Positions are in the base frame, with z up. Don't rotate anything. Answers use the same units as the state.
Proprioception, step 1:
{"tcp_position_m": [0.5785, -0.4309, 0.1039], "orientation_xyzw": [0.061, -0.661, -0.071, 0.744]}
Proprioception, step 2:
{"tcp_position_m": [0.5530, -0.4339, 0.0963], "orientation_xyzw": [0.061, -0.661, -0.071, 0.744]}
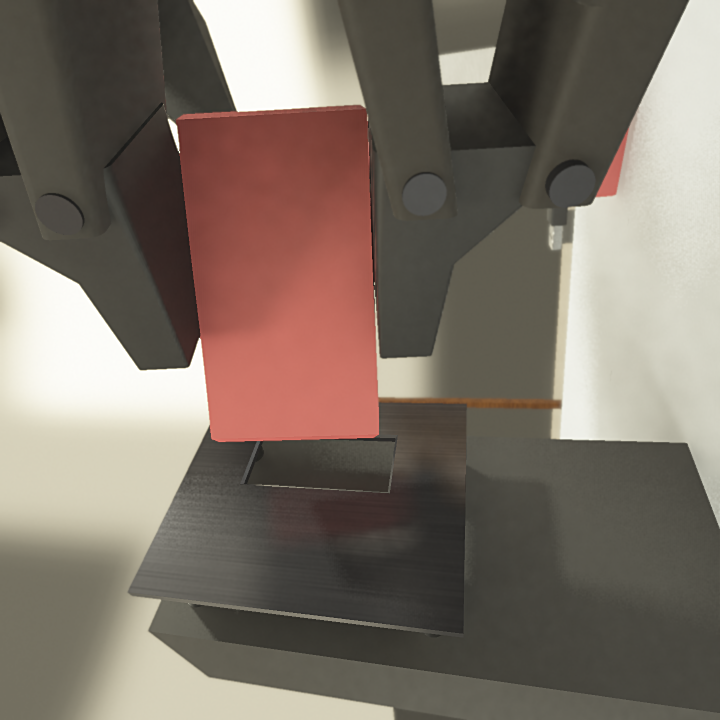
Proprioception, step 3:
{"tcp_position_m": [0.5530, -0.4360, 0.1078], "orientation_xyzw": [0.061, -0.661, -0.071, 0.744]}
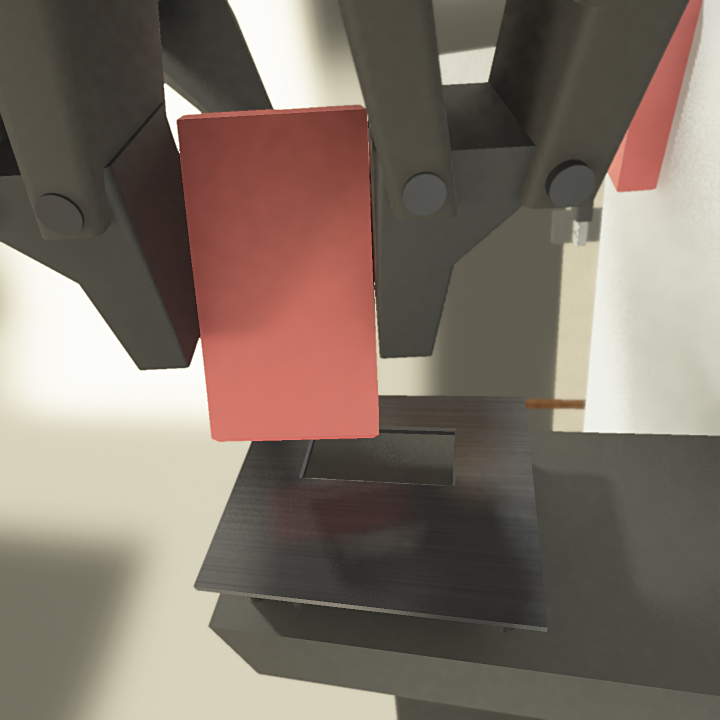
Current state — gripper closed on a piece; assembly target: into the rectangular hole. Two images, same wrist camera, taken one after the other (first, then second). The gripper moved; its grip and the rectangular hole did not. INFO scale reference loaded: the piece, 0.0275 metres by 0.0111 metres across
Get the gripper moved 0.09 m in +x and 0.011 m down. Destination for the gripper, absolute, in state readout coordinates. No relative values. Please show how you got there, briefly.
Now at [0.5530, -0.4360, 0.1078]
Move by [0.0900, 0.0000, -0.0110]
x: 0.5530 + 0.0900 = 0.6430
y: -0.4360 + 0.0000 = -0.4360
z: 0.1078 - 0.0110 = 0.0968
Answer: [0.6430, -0.4360, 0.0968]
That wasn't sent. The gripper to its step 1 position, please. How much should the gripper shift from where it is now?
[0.0255, 0.0051, -0.0039]
